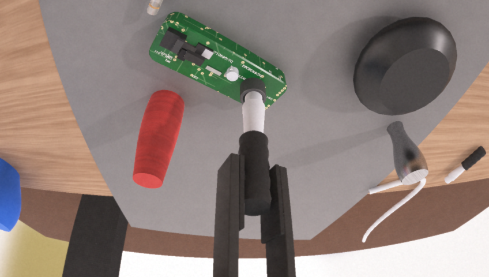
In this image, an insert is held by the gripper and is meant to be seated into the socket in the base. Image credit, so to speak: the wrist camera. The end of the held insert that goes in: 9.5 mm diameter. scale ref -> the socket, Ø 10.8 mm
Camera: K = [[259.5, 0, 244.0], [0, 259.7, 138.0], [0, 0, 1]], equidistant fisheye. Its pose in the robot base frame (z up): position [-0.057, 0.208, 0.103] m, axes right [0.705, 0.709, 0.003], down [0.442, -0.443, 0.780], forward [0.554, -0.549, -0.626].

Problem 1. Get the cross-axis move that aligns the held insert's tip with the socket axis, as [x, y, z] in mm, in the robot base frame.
[0.9, -1.2, 0.0]
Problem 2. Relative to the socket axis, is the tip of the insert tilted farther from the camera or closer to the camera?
Farther
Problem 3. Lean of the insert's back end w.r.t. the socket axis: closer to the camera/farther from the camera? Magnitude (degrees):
Closer, 8°
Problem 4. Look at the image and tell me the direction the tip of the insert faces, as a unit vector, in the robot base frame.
[0.12, -0.08, -0.99]
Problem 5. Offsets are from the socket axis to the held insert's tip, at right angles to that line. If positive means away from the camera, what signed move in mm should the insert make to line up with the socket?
+1.5 mm
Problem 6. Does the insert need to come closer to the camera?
No.
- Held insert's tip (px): [253, 98]
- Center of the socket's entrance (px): [253, 99]
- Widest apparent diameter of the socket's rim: 20 px
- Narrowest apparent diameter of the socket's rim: 14 px
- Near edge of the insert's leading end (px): [253, 91]
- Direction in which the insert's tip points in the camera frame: [0.03, -0.68, 0.73]
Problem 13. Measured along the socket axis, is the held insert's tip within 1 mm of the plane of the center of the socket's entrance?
Yes
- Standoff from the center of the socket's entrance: 0.8 mm
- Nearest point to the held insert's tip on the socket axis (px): [253, 100]
